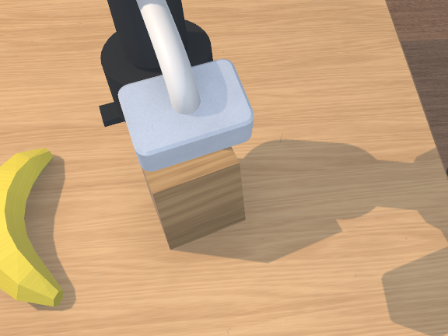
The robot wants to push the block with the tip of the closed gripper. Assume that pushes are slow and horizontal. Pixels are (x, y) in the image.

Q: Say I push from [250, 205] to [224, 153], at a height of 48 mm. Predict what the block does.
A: It slides, and turns counterclockwise by about 40° (seen from above).
